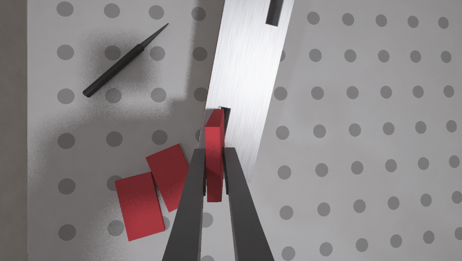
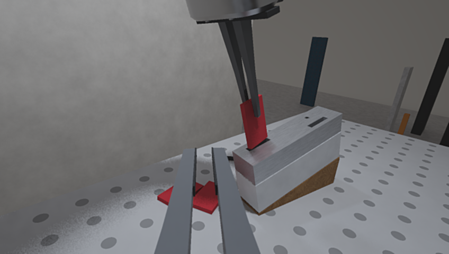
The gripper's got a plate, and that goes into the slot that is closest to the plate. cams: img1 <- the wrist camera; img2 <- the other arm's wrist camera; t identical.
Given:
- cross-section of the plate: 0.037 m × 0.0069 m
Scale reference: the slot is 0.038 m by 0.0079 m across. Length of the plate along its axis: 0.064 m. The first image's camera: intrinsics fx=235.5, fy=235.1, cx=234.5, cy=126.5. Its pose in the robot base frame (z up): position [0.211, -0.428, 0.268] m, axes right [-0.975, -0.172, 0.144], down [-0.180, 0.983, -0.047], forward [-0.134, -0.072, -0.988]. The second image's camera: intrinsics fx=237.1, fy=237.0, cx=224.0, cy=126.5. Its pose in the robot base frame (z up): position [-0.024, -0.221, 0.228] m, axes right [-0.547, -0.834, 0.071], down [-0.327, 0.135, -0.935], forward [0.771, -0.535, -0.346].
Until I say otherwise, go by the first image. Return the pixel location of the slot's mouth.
(219, 132)
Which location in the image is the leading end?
(219, 134)
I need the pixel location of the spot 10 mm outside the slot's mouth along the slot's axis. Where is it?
(220, 136)
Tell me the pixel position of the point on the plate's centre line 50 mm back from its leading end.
(215, 156)
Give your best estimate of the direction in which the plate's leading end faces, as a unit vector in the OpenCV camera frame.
[-0.02, -0.20, 0.98]
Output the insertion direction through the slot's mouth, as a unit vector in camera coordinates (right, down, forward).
[-0.09, -0.22, 0.97]
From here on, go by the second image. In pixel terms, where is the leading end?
(258, 142)
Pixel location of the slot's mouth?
(258, 144)
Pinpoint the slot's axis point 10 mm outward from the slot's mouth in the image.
(257, 138)
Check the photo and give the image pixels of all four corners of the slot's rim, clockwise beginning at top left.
(245, 148), (266, 137), (270, 139), (249, 151)
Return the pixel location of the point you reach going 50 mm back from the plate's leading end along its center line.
(252, 109)
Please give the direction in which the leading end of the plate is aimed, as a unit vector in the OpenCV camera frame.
[0.20, 0.89, 0.41]
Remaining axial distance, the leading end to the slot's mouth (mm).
3 mm
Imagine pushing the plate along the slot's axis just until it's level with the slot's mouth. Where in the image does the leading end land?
(258, 144)
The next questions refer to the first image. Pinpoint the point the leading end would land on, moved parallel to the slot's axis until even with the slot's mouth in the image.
(219, 133)
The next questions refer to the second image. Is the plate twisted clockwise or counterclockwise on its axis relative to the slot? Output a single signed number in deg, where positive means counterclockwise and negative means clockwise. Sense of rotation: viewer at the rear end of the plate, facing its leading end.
12.3
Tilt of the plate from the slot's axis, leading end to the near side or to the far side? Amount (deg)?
near side, 3.8°
